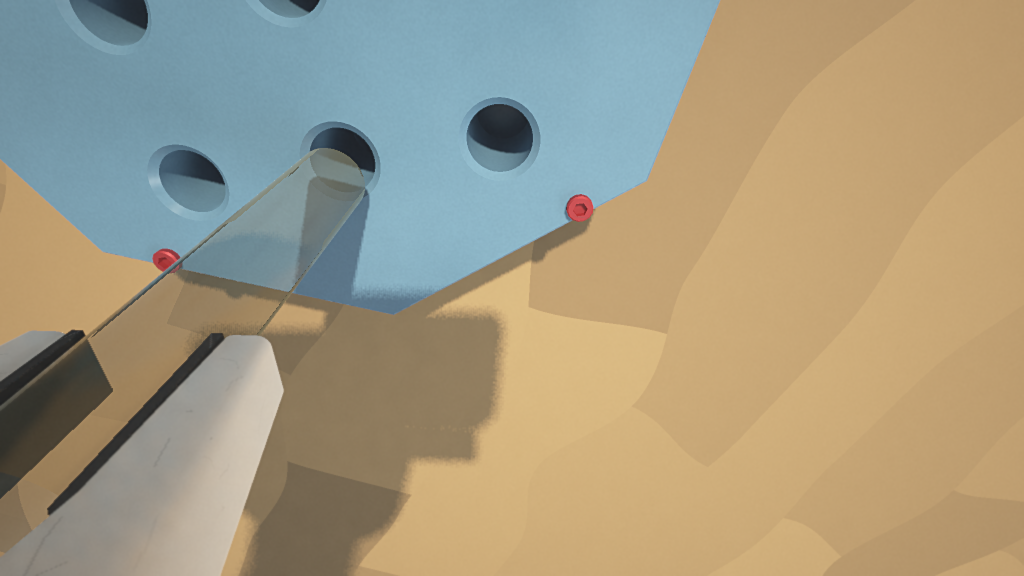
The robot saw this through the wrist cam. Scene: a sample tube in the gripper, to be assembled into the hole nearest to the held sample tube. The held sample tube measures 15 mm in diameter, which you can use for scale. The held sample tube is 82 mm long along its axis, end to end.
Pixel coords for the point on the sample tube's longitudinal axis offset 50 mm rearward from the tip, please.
[211, 307]
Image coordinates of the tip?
[333, 179]
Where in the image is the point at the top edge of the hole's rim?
[334, 129]
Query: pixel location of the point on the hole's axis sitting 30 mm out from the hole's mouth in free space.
[290, 207]
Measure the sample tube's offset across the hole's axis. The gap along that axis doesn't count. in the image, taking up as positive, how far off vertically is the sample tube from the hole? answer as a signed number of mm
-1.8 mm
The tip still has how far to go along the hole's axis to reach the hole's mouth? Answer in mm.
7.0 mm
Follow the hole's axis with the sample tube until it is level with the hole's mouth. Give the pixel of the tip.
[342, 170]
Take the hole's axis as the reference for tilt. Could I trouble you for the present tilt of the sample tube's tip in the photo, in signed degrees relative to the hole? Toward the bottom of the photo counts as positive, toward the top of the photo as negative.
-4°
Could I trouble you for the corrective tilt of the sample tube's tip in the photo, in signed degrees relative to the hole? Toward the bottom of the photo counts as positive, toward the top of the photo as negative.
+4°
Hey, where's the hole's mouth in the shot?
[340, 162]
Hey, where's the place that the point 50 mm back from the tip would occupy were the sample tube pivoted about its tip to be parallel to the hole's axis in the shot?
[217, 287]
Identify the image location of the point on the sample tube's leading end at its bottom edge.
[339, 206]
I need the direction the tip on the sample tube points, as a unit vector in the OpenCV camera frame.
[0.05, -0.56, 0.83]
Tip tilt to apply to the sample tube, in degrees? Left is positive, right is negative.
+2°
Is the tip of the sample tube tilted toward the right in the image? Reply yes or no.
yes
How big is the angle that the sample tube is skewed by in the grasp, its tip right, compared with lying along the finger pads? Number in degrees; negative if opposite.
2
